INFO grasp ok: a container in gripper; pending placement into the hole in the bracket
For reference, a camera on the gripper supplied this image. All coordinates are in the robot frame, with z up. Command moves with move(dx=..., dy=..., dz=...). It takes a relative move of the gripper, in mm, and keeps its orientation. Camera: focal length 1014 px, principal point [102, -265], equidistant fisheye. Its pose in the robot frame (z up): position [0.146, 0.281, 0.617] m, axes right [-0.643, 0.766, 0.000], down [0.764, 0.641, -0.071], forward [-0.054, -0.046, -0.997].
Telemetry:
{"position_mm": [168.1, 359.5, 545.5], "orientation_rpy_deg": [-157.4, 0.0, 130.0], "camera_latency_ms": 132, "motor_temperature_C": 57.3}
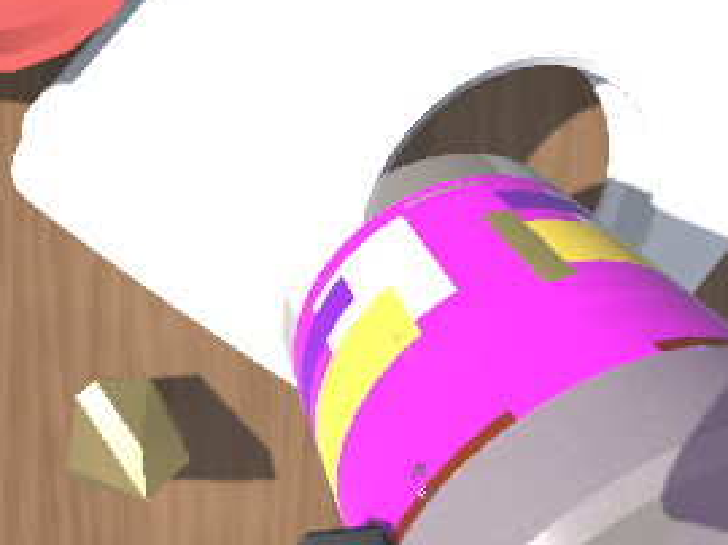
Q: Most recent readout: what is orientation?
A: [-157.4, 0.0, 130.0]
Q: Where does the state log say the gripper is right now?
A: [168.1, 359.5, 545.5]
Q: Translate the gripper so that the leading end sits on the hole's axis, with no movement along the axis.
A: move(dx=-15.2, dy=10.2, dz=0.0)
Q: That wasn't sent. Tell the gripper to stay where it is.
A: move(dx=0.0, dy=0.0, dz=0.0)
